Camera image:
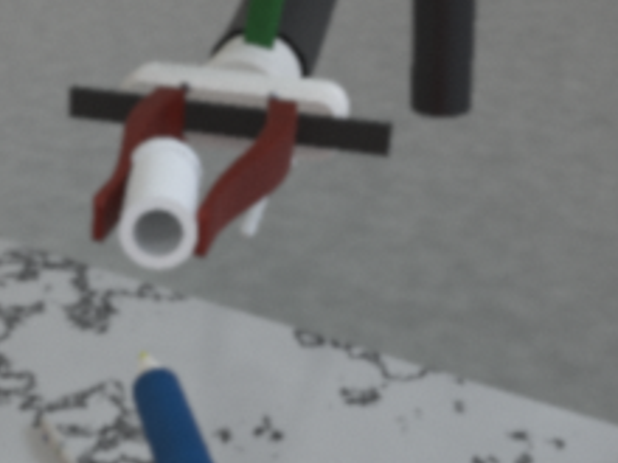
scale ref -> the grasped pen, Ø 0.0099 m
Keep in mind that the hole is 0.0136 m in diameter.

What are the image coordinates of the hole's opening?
[158, 233]
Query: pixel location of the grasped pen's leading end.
[142, 354]
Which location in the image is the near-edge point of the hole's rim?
[160, 209]
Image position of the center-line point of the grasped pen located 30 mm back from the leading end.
[172, 435]
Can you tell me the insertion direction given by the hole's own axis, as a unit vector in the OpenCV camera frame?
[0.02, -0.29, 0.96]
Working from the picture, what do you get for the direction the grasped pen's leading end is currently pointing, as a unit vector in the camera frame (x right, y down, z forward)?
[-0.21, -0.30, 0.93]
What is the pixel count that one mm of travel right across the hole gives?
3.8
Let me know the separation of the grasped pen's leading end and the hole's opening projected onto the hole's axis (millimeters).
56.4 mm
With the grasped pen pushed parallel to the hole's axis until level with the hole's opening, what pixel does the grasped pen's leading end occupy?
[152, 250]
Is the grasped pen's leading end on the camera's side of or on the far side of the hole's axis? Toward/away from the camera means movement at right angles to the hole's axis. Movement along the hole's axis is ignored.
far side
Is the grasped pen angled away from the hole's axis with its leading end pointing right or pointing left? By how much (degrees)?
left, 14°
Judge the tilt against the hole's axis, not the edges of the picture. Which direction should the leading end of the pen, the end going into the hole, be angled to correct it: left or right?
right
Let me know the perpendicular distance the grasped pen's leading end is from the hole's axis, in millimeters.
5.1 mm
